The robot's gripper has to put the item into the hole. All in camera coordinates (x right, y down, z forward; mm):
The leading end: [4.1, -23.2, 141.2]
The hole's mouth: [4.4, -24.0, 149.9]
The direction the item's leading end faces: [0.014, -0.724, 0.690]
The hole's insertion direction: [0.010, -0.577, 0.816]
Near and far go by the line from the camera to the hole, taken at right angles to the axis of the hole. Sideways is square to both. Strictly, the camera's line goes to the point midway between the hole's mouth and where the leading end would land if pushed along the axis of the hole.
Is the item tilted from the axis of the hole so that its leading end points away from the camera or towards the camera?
towards

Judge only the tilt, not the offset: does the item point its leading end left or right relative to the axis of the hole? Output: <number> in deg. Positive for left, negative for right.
-1

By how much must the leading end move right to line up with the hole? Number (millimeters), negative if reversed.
0.0

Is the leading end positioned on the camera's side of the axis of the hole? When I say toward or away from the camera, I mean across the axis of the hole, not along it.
yes
